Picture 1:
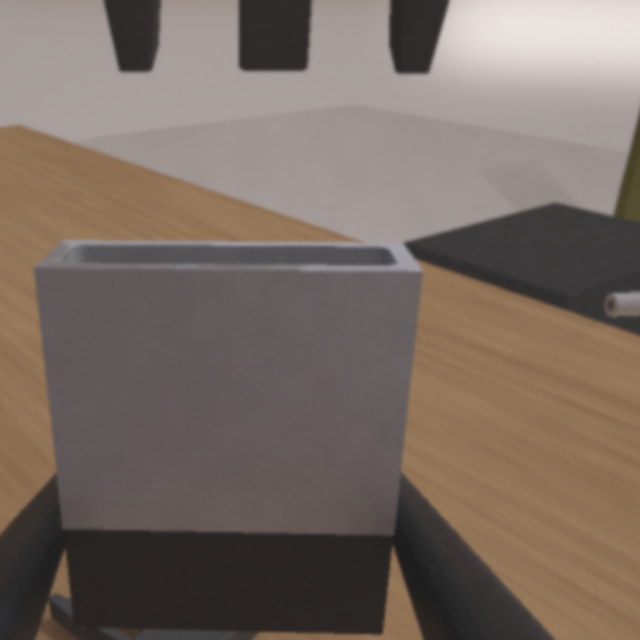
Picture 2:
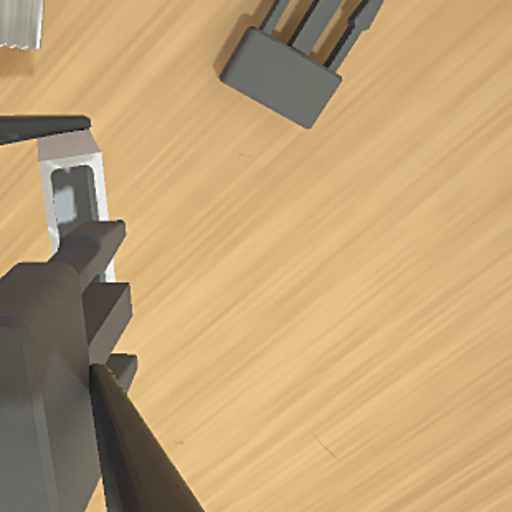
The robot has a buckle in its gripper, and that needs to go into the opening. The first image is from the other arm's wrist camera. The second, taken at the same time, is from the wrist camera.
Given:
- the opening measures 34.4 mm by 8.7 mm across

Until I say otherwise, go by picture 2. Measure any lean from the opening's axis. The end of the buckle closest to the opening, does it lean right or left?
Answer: It leans right.
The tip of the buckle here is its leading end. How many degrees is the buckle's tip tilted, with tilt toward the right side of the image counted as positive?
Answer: 21°
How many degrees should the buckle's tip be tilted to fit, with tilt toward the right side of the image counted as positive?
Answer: -21°
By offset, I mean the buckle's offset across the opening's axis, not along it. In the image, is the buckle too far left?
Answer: No
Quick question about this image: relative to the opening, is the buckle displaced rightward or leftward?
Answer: It's displaced rightward.
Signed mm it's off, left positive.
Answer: -3.5 mm
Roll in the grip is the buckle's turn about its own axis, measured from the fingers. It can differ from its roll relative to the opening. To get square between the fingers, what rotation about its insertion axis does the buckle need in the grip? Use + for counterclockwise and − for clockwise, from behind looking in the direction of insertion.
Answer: -8°
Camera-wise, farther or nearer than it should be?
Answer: Farther
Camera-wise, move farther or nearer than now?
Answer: Nearer
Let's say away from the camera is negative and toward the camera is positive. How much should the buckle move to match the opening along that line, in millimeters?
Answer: +4.7 mm
